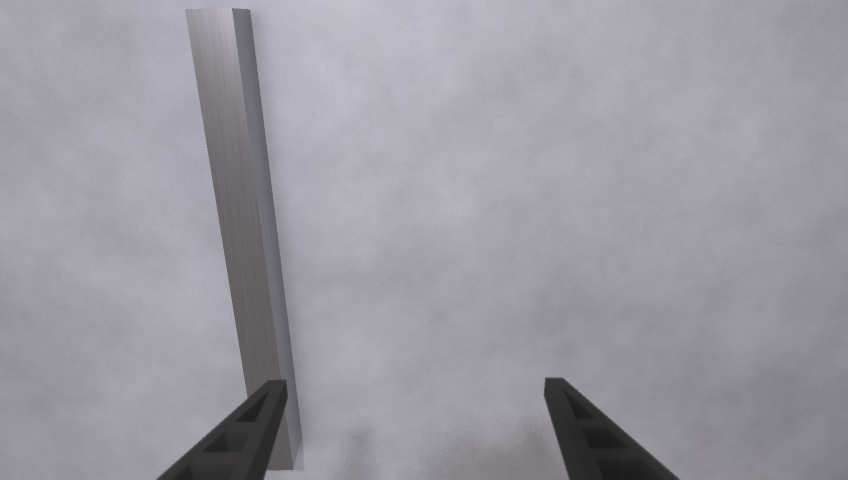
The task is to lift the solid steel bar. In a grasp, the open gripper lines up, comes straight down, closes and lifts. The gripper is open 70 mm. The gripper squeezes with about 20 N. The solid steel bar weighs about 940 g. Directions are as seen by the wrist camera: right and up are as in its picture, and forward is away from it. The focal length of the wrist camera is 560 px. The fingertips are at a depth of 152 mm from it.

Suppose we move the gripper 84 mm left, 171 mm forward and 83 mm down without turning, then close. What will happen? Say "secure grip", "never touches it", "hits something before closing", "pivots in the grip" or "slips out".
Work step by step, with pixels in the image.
Open fingertips: (213, 453) and (335, 451)
Their height above the table: 14 mm
Way in: clear.
The fingers overlap it by 13 mm from their tips.
Width at the pads: 18 mm
Once gripped, the pads press on it head-on.
Weight: about 940 g
Center of mass: (255, 265), 118 mm horizontally from the middle of where it's gripped
That's more twist than the pads can resist.
Answer: pivots in the grip

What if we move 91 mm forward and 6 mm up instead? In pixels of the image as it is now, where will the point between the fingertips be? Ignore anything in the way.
(419, 317)

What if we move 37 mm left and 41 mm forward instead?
(310, 356)

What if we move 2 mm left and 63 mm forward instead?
(414, 344)

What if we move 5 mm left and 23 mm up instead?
(398, 303)
